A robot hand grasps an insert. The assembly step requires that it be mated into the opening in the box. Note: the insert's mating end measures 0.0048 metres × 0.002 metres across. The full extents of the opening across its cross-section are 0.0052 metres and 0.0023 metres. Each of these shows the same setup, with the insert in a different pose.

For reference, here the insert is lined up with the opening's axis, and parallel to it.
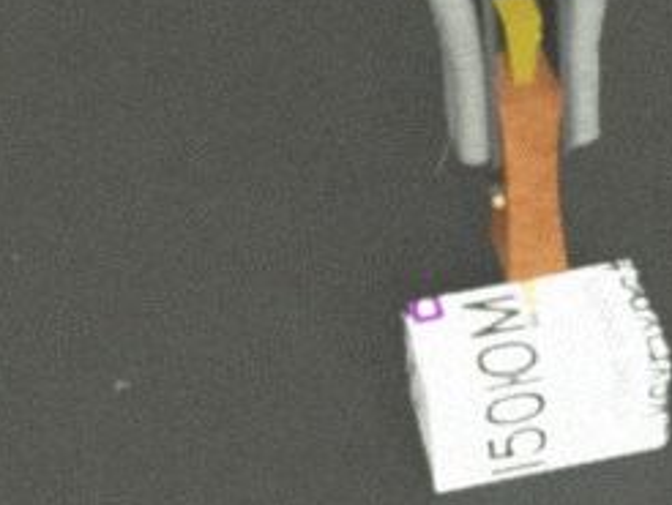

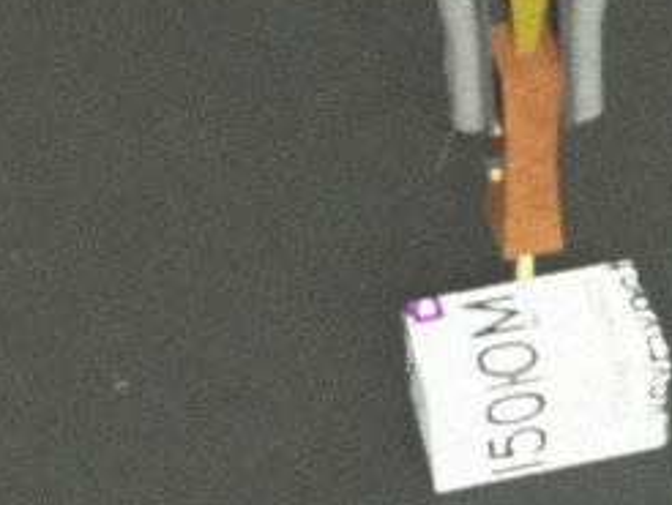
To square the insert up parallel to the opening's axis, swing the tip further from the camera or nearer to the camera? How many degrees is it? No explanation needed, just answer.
0°

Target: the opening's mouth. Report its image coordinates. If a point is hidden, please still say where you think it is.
(531, 317)

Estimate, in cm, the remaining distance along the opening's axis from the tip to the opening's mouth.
0.9 cm

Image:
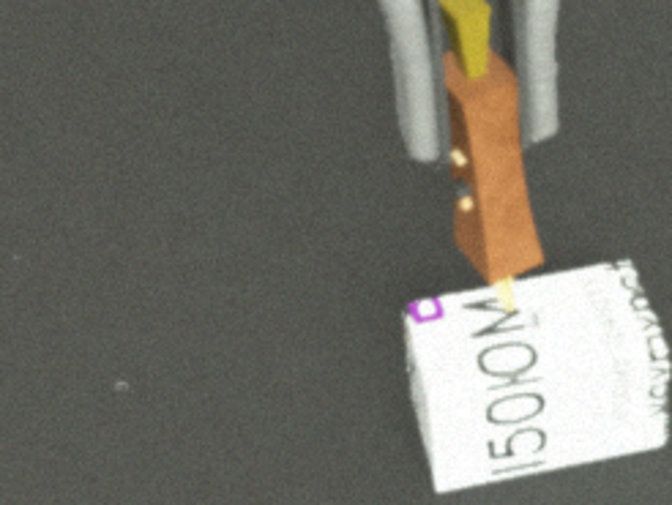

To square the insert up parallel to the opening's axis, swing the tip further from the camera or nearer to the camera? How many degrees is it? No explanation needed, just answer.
1° further

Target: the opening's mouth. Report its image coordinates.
(531, 317)

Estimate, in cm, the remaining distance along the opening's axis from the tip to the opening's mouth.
0.7 cm

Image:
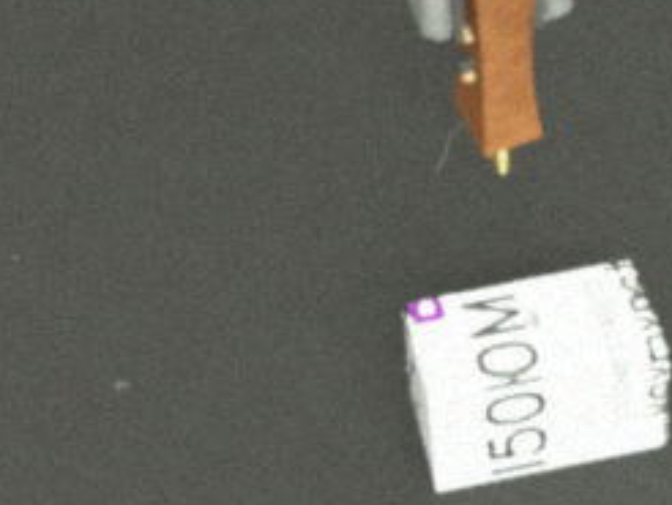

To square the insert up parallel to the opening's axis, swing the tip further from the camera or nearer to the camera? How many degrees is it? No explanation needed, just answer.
11° nearer

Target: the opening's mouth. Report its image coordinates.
(531, 317)

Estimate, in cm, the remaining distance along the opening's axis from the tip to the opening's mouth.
3.0 cm
